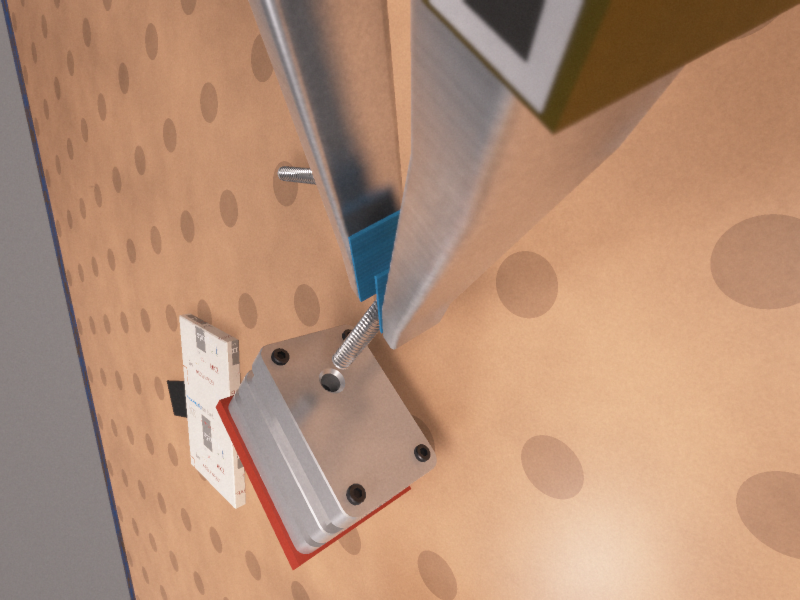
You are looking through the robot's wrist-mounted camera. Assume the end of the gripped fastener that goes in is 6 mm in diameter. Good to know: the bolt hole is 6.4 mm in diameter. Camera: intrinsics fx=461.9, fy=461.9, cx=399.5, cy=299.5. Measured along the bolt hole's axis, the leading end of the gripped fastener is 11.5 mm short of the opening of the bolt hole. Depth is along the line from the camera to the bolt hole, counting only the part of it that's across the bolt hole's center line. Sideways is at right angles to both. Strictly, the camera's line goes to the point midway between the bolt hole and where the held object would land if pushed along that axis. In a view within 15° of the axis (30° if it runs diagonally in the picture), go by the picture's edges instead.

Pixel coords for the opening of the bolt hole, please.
(332, 380)
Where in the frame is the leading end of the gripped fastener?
(341, 361)
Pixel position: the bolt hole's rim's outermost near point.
(327, 387)
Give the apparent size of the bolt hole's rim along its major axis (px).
21
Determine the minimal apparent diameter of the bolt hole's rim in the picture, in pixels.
17
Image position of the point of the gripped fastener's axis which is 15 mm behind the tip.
(364, 331)
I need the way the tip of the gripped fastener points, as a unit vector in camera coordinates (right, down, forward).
[-0.50, 0.61, 0.62]
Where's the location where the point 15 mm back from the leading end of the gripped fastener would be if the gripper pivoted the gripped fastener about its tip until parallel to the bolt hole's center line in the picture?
(364, 331)
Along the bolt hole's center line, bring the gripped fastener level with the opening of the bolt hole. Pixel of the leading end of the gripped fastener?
(325, 381)
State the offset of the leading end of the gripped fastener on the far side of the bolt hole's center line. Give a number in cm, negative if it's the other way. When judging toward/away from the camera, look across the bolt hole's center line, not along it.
-0.19
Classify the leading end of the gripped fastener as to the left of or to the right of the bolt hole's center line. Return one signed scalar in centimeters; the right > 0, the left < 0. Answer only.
-0.16
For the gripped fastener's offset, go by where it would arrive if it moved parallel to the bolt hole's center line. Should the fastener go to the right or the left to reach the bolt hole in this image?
The right
